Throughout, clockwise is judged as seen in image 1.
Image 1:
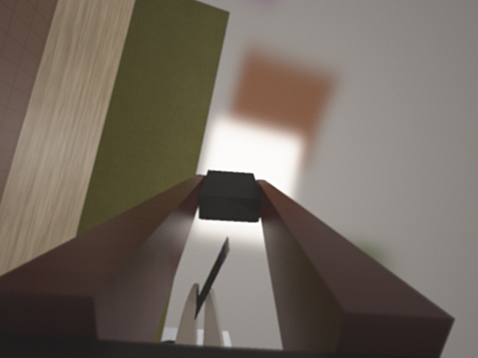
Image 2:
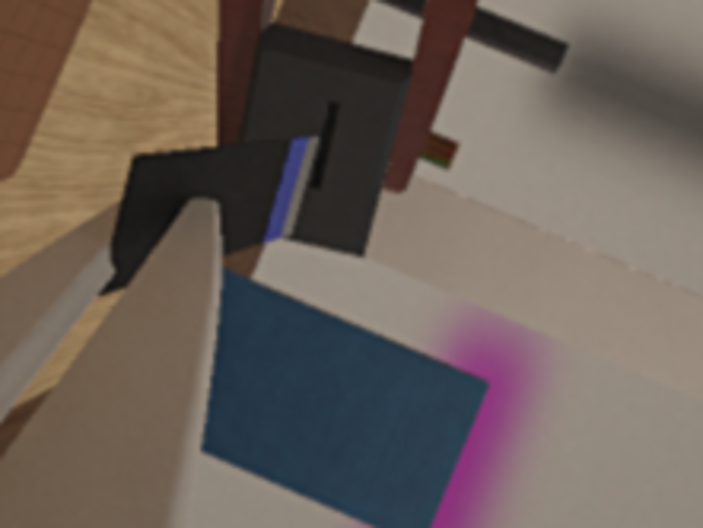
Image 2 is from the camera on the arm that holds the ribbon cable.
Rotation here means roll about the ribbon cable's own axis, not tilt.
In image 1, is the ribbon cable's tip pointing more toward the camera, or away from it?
toward
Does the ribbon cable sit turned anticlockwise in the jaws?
yes
